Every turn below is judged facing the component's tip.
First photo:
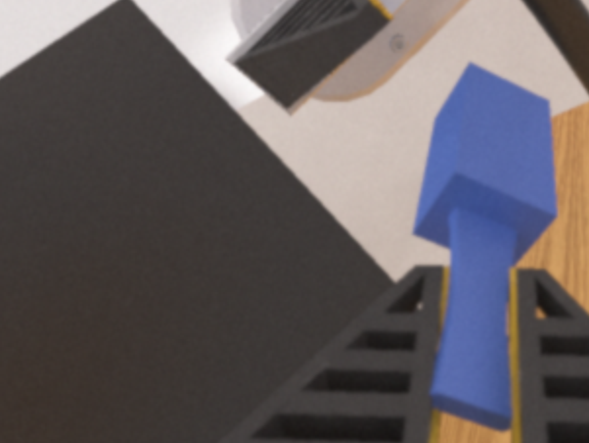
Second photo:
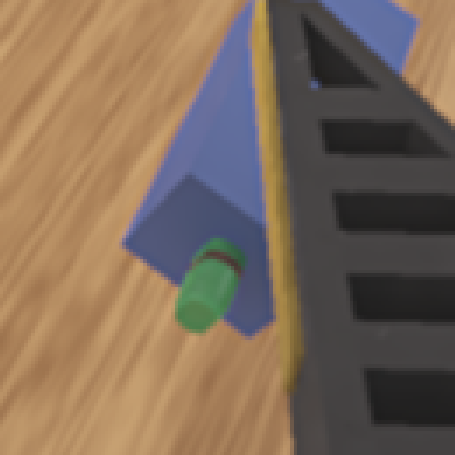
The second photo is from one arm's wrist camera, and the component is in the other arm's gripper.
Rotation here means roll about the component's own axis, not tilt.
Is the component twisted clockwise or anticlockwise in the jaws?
anticlockwise
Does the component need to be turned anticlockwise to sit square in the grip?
no
